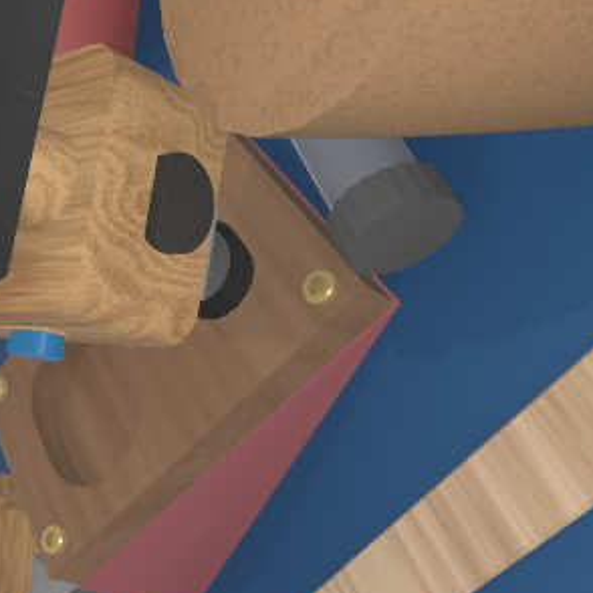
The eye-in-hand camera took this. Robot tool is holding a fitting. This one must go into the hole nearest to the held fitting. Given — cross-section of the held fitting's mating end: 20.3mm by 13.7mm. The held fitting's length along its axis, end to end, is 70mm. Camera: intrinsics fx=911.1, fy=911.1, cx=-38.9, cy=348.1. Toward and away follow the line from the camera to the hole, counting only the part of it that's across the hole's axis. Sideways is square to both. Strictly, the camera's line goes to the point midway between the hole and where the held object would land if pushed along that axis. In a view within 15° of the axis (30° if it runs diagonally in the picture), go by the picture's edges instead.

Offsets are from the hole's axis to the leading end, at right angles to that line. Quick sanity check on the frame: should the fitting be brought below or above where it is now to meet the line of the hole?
Above
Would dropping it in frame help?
No
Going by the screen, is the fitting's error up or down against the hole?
The error is down on the screen.
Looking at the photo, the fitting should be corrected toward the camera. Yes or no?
No
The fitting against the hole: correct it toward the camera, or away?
away
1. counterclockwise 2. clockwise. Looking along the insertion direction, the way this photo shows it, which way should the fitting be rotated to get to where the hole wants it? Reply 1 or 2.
2
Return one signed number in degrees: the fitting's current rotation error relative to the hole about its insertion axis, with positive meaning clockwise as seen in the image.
-42
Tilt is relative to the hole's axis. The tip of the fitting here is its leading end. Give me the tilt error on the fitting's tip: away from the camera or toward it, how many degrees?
Away from the camera, 4°
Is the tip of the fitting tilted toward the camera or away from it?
away
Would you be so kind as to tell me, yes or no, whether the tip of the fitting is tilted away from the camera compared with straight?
Yes
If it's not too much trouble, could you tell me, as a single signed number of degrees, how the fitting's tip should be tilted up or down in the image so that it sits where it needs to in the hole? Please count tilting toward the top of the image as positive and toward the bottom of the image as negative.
-4°
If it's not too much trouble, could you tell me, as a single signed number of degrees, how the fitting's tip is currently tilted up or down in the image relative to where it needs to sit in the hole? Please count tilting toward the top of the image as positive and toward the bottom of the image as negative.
+4°
